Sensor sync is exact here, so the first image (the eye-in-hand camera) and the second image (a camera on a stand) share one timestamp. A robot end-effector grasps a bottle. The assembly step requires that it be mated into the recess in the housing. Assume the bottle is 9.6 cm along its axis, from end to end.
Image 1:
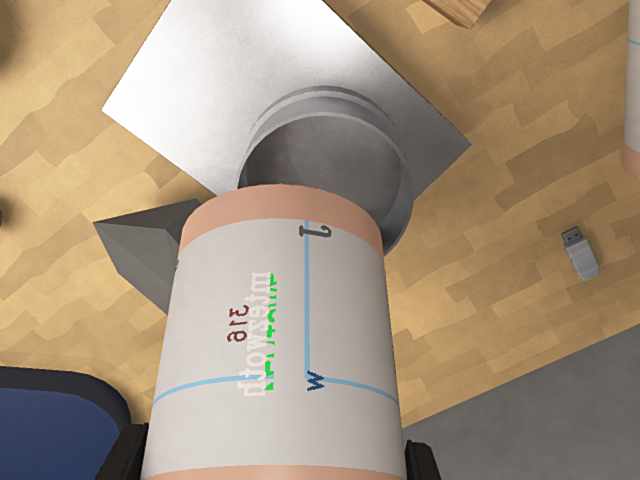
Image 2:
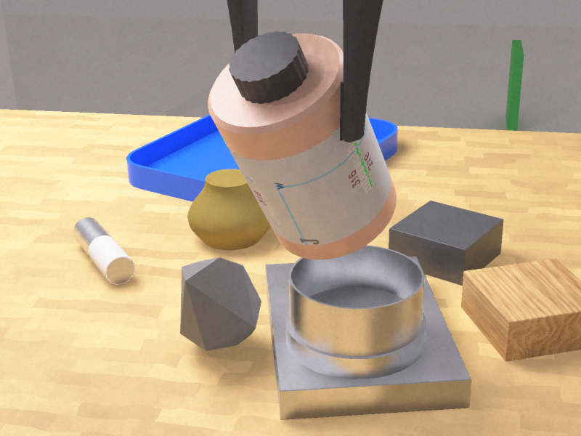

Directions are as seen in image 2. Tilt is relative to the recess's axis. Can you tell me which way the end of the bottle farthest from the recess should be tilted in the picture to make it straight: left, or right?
Right

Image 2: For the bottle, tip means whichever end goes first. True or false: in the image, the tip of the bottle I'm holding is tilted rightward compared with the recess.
True

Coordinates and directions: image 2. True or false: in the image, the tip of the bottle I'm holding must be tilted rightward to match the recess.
False

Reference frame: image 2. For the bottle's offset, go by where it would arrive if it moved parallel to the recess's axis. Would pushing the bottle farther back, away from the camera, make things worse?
Yes

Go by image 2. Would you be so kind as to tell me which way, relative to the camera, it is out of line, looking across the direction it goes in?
Away from the camera

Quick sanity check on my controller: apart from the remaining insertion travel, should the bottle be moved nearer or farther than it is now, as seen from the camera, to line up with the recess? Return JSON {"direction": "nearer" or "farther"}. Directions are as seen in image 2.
{"direction": "nearer"}

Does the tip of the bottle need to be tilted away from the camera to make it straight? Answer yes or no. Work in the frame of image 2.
no

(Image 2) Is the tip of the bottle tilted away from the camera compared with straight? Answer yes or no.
yes

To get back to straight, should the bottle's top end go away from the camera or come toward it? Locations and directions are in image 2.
Away

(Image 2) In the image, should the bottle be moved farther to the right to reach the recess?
Yes

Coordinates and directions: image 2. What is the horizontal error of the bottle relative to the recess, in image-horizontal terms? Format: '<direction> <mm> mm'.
left 10.0 mm

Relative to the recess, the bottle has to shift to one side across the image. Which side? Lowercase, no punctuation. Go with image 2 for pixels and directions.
right
